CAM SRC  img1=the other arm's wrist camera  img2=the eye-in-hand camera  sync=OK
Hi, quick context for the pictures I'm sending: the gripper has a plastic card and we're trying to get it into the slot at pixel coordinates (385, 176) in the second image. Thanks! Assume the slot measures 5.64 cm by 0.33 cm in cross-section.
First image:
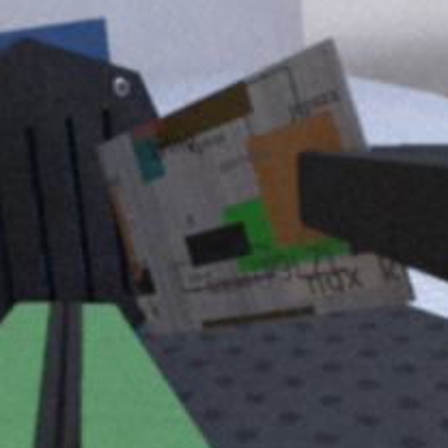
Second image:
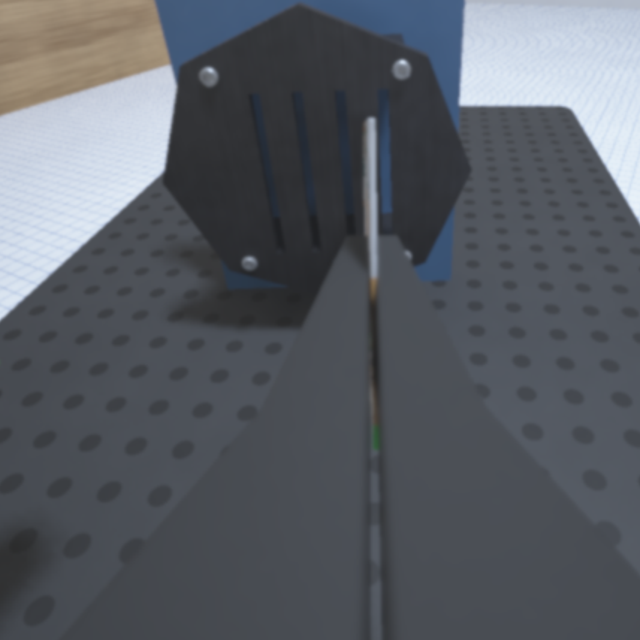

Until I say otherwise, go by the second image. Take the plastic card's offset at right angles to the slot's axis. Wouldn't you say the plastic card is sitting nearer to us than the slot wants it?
No
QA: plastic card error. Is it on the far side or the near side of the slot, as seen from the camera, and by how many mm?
Far side, 7 mm
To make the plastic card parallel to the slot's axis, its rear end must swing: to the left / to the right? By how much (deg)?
1.7 degrees left
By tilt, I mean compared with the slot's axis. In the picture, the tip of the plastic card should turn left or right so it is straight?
right
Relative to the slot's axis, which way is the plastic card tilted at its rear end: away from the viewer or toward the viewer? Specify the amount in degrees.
19.4 degrees toward
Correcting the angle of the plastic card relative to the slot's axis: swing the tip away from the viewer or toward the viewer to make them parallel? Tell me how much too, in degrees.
19.4 degrees toward
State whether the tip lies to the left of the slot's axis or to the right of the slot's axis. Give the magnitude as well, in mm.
7 mm left
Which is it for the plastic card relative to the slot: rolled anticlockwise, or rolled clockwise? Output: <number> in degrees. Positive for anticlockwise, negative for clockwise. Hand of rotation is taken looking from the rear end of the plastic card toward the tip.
-2.1
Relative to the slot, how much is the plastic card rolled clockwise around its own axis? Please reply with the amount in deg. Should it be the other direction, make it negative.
2.1
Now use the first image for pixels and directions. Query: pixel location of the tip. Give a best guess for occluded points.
[124, 240]
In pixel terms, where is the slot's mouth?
[116, 205]
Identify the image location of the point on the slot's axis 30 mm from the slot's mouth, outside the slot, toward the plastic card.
[185, 221]
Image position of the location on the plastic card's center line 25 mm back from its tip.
[180, 223]
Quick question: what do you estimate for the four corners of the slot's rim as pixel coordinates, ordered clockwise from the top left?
[100, 110], [109, 108], [131, 294], [122, 298]
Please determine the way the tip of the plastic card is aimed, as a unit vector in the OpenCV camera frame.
[-0.54, 0.22, 0.81]
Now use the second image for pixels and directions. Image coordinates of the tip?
[366, 212]
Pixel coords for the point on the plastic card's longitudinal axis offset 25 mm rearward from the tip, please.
[367, 226]
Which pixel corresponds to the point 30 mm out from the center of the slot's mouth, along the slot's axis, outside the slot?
[388, 221]
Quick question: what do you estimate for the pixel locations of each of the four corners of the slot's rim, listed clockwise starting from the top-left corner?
[377, 89], [388, 88], [392, 248], [383, 249]
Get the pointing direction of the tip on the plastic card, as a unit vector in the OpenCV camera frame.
[-0.05, -0.26, 0.96]
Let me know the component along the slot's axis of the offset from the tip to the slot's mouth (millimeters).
12
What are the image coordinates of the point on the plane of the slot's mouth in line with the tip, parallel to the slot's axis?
[366, 195]
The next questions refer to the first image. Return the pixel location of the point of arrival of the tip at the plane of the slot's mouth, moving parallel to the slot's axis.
[100, 233]
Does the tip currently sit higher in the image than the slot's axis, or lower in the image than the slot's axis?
lower
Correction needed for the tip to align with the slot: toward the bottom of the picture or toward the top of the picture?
up
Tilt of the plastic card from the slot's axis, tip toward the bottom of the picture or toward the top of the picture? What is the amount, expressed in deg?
18.3 degrees down
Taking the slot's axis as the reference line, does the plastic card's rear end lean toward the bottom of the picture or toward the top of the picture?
up
